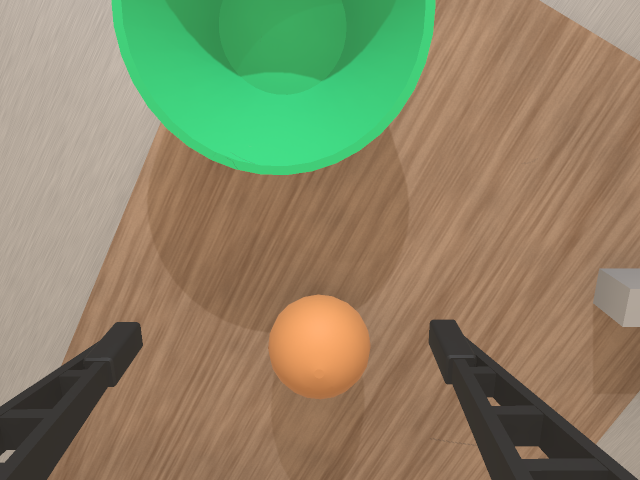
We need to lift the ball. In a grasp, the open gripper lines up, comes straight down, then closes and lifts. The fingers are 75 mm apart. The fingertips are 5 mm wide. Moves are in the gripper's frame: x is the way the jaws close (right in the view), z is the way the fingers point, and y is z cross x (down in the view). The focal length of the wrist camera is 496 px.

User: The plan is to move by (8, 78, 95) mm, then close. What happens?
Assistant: It slips out as the fingers close.

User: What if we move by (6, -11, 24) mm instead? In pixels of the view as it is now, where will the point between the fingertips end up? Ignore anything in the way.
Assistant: (311, 261)

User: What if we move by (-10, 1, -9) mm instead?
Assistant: (243, 354)

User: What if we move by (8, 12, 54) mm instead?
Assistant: (318, 292)

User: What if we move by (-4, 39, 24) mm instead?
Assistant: (280, 404)
